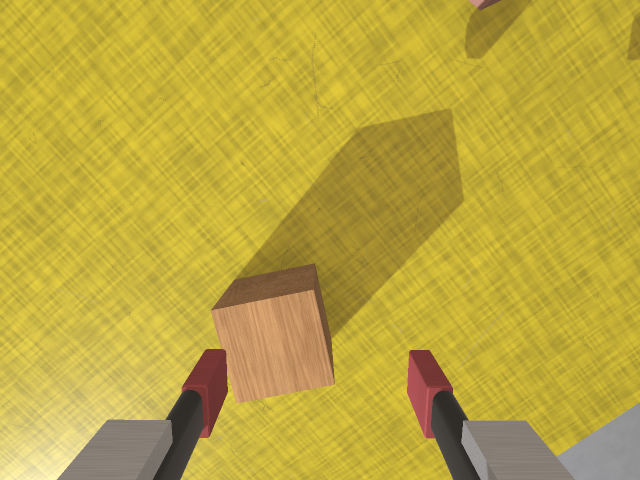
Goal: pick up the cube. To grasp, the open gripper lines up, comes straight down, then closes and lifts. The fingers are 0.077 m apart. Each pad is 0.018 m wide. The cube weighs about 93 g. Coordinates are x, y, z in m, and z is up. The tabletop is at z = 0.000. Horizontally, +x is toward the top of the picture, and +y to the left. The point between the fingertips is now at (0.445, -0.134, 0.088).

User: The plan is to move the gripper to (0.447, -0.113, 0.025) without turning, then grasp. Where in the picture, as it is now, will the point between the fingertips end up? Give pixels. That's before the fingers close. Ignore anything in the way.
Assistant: (283, 311)

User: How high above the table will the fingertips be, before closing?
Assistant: 0.025 m

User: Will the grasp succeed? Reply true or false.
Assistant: true

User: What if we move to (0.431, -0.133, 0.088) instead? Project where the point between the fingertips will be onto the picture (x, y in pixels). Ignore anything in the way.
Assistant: (317, 400)

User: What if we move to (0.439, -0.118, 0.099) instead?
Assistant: (278, 400)

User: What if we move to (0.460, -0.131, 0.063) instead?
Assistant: (312, 315)

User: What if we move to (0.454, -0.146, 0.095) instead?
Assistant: (348, 361)

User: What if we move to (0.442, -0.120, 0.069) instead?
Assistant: (288, 356)

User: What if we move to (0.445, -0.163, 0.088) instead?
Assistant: (386, 371)

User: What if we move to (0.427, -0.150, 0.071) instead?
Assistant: (351, 387)

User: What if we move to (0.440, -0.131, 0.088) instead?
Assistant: (311, 381)
